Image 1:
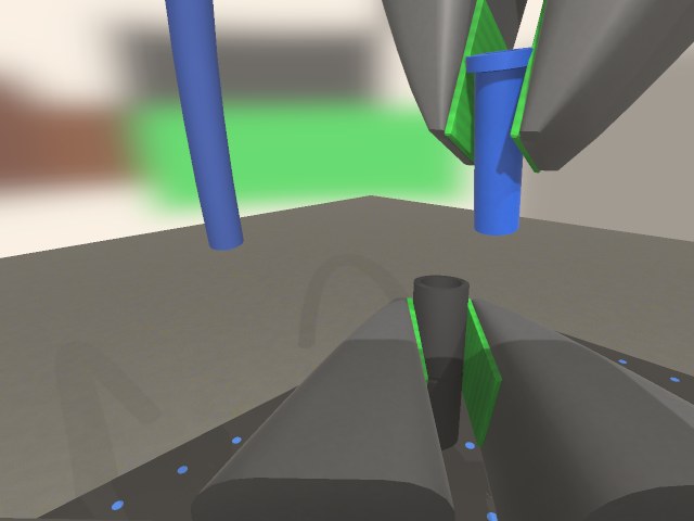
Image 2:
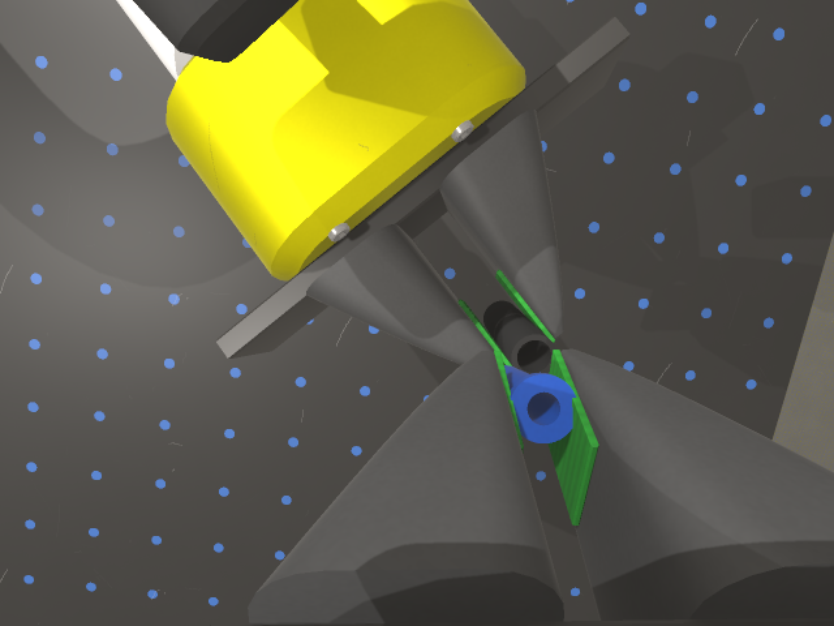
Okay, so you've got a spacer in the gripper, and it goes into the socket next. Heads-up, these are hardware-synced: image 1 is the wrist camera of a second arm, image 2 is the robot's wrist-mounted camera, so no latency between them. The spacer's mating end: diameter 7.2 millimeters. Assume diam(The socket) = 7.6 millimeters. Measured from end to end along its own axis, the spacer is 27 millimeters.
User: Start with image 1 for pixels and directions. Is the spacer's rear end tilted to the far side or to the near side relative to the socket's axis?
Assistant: Near side
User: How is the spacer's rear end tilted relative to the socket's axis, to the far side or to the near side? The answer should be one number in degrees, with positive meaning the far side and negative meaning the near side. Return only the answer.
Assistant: -15.0
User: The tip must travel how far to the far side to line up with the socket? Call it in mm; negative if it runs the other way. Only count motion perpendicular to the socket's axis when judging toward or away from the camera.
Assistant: 1.9
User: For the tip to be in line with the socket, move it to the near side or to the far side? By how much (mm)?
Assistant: 1.9 mm to the far side
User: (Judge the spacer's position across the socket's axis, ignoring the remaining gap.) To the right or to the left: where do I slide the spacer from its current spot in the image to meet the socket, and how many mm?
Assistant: To the left, 8.7 mm
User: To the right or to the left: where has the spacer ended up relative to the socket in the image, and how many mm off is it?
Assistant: To the right, 8.7 mm
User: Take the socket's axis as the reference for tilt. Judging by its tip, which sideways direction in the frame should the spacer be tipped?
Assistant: Left
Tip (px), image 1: (495, 226)
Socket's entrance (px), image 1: (441, 282)
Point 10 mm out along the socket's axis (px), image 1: (444, 229)
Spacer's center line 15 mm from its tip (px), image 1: (498, 136)
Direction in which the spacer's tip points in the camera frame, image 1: [0.13, 0.89, 0.44]
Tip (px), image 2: (506, 383)
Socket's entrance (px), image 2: (534, 356)
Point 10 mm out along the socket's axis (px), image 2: (548, 373)
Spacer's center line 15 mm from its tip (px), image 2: (524, 395)
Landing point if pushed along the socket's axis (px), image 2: (494, 363)
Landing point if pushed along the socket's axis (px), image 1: (490, 289)
